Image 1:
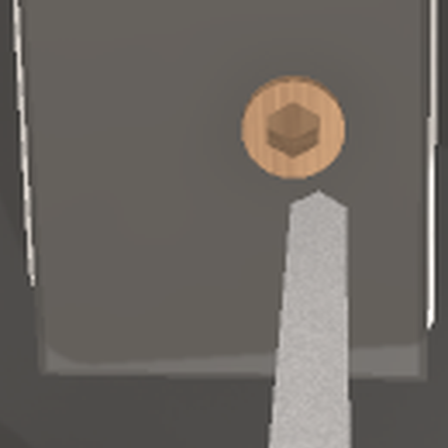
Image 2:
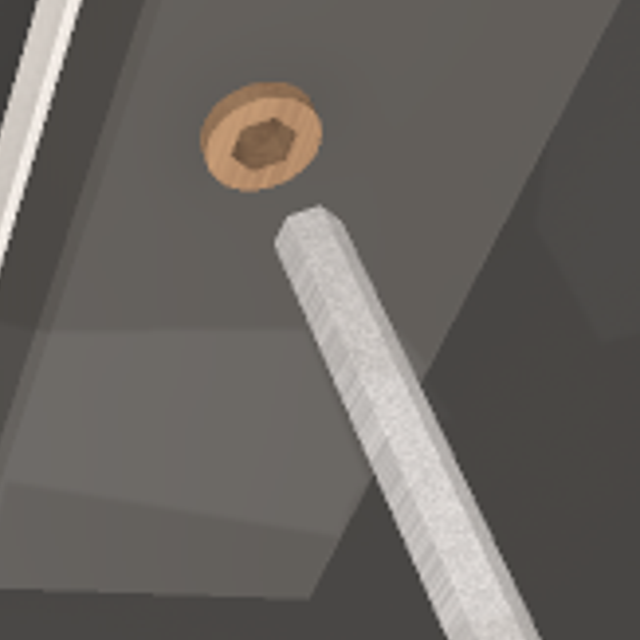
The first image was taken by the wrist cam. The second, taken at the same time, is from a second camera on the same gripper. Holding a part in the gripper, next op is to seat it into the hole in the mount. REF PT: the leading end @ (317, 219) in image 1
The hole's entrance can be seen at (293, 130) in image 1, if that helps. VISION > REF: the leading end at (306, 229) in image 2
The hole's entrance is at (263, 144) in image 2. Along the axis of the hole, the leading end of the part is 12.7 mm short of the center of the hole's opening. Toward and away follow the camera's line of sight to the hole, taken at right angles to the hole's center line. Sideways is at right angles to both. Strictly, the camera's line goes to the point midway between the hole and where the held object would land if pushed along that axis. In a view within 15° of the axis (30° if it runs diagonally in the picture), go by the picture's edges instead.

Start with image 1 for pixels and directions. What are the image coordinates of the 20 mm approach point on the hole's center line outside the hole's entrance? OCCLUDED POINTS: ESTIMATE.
(299, 212)

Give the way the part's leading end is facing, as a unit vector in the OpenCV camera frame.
[0.22, -0.25, 0.94]

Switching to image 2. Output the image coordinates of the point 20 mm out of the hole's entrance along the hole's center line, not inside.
(341, 343)

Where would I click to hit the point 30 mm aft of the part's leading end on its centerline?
(471, 590)

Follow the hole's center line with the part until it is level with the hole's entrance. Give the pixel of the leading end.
(258, 107)

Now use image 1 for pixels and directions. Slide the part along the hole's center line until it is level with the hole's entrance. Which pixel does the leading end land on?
(311, 166)

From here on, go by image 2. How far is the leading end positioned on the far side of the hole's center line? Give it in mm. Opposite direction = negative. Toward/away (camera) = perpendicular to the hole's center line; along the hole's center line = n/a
-3

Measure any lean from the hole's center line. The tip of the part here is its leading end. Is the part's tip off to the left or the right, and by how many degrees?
The left, 2°

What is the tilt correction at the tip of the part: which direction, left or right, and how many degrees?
Right, 2°

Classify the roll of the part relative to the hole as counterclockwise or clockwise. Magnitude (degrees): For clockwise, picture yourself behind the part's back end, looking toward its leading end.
Clockwise, 3°

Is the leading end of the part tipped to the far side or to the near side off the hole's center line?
Near side

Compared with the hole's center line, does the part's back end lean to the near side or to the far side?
Far side

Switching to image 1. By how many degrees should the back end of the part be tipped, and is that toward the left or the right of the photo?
3°, toward the right.

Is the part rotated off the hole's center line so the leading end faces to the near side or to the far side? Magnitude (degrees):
0°
